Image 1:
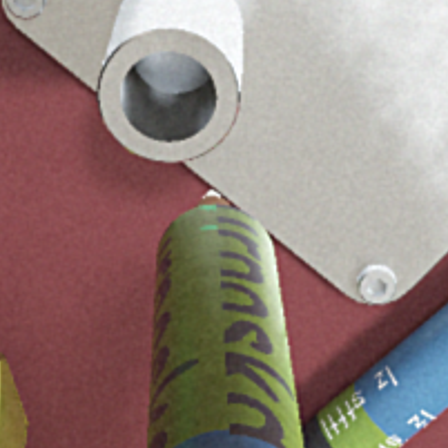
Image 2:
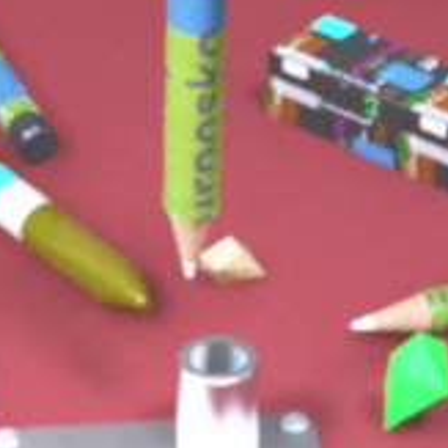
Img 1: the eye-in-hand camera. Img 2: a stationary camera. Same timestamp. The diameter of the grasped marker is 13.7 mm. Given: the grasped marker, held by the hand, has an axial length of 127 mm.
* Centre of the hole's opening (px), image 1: (168, 97)
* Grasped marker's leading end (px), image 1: (211, 195)
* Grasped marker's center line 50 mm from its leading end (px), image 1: (220, 364)
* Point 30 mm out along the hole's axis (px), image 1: (155, 176)
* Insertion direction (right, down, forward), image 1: [0.02, -0.31, 0.95]
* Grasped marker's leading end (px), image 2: (189, 275)
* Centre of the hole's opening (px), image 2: (218, 358)
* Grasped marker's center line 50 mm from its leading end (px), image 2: (194, 112)
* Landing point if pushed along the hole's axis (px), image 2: (189, 364)
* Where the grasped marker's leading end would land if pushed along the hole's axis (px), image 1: (217, 119)

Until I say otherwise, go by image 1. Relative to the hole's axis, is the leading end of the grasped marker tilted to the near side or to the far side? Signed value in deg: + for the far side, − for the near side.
+4

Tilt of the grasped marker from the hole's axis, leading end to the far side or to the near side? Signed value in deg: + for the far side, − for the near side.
+4

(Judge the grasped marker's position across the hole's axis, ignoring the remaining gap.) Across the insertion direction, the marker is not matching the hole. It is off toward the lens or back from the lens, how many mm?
Back from the lens, 2.7 mm.

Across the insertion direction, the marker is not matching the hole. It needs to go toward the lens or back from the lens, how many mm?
Toward the lens, 2.7 mm.

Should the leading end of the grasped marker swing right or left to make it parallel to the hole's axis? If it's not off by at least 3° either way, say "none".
none

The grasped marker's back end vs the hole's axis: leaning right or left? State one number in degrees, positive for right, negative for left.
+2
